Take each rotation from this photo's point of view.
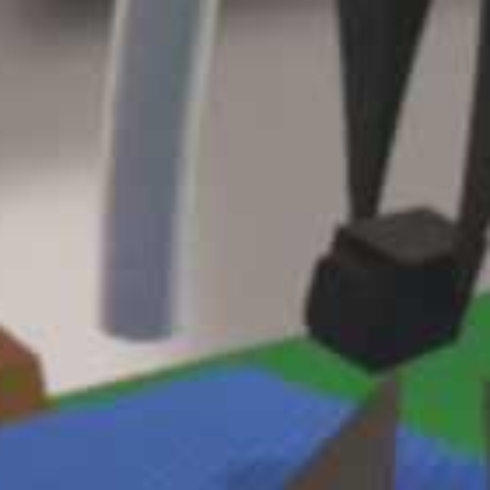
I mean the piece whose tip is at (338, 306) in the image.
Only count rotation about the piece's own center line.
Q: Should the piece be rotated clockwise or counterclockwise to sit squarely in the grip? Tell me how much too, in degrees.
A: Counterclockwise, 17 degrees

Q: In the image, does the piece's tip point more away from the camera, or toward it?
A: Toward

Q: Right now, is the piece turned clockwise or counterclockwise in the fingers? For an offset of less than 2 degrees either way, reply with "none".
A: Clockwise
